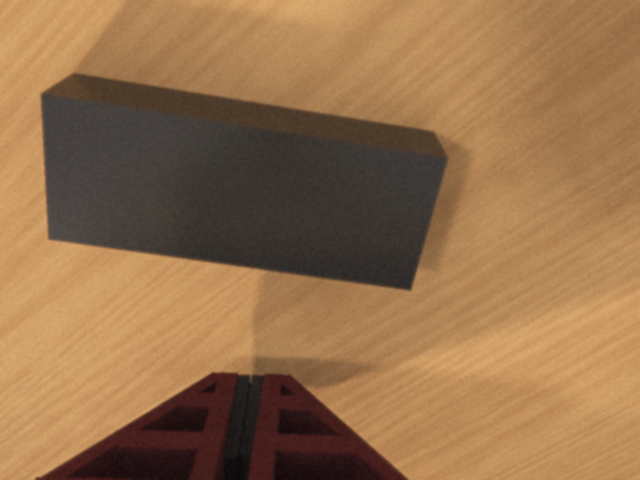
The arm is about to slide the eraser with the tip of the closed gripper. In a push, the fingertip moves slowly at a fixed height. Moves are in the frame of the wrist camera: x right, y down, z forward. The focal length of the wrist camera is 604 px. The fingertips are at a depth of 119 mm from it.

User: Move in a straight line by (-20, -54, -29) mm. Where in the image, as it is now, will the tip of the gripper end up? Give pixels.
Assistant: (98, 99)

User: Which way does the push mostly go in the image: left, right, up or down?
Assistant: up

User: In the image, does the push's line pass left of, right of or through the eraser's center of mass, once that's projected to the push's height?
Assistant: Left of it

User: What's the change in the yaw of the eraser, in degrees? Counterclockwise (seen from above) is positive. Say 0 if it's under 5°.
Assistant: -40
